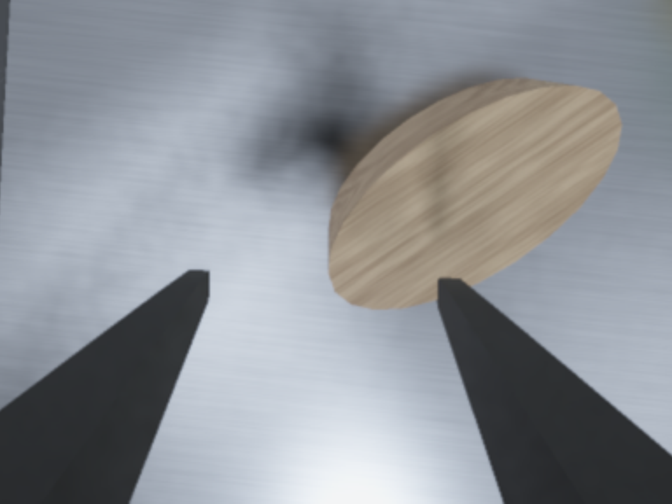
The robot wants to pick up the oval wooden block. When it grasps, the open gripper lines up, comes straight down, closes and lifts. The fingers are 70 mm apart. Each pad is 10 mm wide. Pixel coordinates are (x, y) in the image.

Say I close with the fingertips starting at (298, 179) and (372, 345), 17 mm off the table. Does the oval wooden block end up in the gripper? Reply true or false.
false
